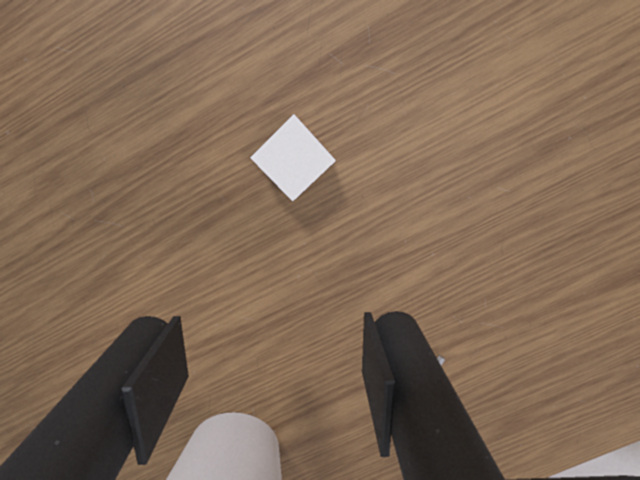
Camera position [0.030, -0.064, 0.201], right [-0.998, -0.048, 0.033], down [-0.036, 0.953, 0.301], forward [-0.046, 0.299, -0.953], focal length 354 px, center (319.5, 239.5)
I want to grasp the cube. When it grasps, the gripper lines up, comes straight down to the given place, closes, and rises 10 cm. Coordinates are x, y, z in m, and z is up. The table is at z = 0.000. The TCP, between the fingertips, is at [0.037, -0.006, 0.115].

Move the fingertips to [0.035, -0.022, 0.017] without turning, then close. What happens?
It slips out as the fingers close.
